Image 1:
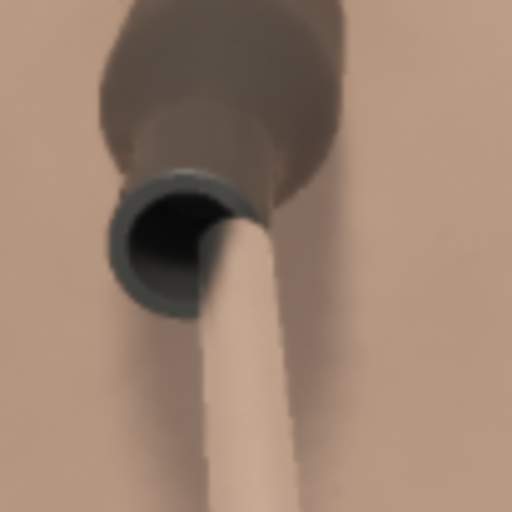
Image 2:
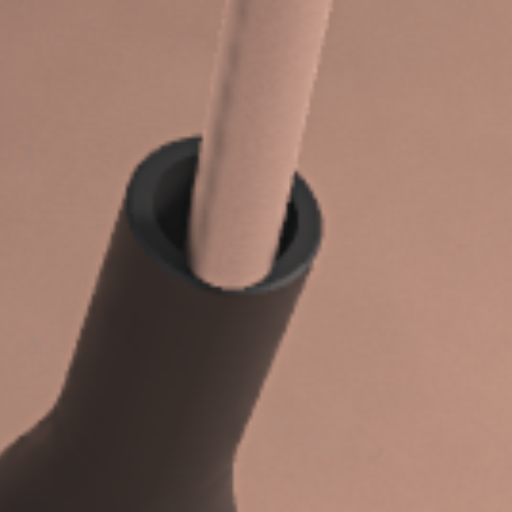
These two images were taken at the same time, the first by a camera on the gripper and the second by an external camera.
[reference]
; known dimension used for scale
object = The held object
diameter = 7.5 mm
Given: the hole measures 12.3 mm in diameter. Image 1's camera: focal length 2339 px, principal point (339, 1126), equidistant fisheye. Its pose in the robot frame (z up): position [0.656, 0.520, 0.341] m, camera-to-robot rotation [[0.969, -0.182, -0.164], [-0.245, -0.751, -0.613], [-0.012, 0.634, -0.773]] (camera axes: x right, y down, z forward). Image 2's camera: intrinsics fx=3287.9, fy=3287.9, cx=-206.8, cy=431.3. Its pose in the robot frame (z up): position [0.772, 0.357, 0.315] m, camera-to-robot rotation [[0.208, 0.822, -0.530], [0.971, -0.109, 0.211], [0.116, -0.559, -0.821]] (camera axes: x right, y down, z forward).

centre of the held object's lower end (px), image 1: (234, 251)
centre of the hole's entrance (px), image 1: (185, 246)
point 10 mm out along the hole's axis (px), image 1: (178, 276)
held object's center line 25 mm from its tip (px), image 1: (243, 360)
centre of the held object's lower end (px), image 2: (229, 249)
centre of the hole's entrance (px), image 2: (225, 210)
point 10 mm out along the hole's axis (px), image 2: (253, 134)
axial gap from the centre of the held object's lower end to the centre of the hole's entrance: 0.0013 m
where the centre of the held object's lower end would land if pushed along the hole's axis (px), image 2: (225, 259)
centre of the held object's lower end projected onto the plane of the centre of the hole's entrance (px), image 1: (235, 247)

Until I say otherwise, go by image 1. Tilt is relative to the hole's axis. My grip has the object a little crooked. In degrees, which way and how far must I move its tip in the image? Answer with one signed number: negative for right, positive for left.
-6°

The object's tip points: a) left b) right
a

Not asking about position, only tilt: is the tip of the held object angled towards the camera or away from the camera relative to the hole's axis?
towards

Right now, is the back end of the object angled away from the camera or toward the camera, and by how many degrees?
Away from the camera, 6 degrees

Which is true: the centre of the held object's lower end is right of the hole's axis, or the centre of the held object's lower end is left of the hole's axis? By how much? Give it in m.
0.0051 m right

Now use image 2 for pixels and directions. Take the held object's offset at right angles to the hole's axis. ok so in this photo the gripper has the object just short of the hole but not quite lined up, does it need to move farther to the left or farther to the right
farther to the left

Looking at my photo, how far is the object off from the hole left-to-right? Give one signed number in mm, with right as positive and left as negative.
+1.4 mm

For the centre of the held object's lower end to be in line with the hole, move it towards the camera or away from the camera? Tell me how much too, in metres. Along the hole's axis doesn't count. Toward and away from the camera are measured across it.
0.0049 m away

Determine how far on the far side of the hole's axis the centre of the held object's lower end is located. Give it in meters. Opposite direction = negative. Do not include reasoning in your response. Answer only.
-0.0049
